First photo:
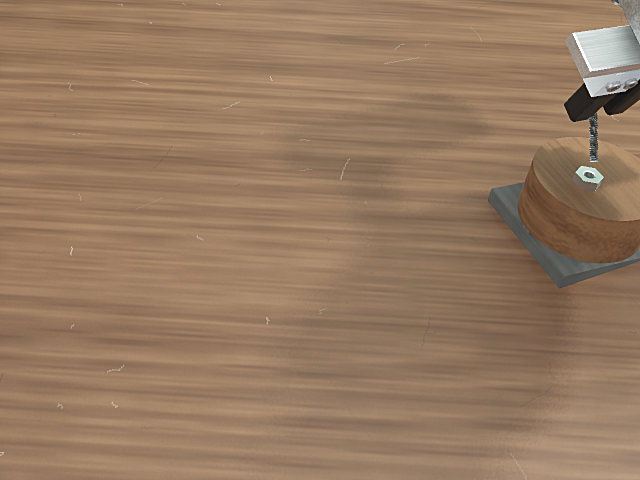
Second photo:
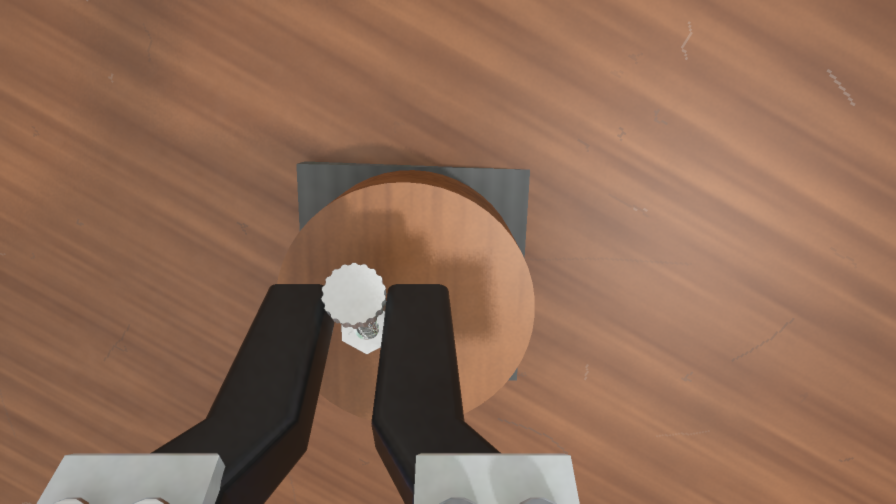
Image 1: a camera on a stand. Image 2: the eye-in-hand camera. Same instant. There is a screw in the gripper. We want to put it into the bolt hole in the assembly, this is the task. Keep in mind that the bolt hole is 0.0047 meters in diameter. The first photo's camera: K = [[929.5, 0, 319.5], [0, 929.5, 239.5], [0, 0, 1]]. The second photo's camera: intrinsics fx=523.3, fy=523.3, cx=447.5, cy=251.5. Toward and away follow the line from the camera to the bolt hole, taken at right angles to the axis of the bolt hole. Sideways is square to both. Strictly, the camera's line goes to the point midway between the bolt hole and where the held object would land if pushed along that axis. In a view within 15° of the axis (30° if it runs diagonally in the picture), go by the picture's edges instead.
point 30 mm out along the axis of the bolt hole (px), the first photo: (613, 117)
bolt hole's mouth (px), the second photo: (366, 328)
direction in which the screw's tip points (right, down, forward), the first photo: [0.06, 0.98, 0.18]

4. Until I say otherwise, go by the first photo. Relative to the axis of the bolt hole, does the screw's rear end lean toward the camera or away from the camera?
away

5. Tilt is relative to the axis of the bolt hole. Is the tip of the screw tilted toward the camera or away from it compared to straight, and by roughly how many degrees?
Toward the camera, 26°
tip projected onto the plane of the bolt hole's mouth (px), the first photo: (589, 171)
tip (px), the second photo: (369, 330)
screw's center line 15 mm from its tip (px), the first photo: (593, 126)
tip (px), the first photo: (593, 161)
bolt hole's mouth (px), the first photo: (589, 174)
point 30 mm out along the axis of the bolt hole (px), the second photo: (338, 401)
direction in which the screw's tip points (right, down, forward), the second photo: [-0.06, 0.32, 0.94]
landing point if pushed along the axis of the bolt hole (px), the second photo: (372, 320)

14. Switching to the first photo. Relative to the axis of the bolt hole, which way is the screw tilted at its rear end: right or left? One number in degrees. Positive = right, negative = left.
-23

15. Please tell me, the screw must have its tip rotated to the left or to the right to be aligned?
To the left.
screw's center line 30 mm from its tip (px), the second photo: (354, 294)

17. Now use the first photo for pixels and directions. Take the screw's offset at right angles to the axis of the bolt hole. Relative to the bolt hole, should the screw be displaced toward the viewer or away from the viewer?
Toward the viewer
